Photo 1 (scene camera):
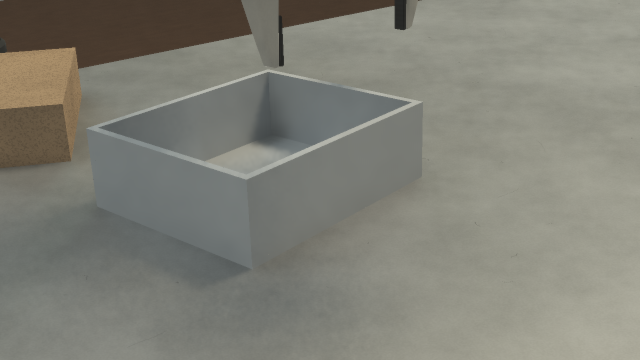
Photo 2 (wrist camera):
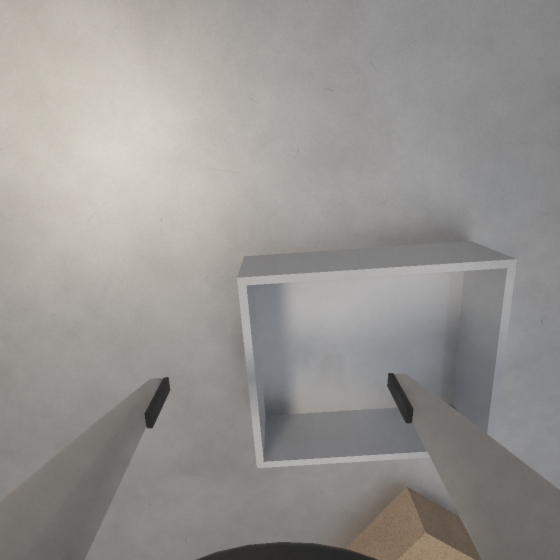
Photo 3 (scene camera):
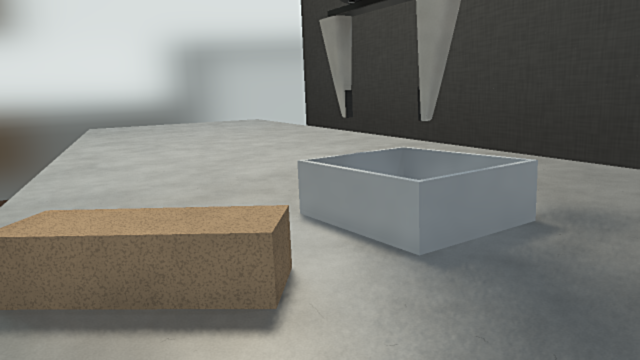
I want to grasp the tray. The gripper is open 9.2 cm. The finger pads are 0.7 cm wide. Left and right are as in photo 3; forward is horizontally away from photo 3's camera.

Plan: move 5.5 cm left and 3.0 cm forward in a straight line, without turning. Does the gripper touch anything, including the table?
No
